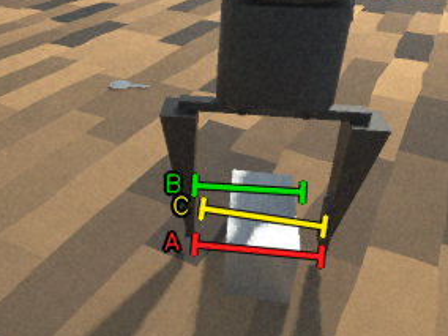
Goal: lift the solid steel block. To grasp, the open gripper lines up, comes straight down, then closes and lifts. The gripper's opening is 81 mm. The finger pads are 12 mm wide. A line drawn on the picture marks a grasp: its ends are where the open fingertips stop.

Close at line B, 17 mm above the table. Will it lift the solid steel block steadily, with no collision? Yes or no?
No
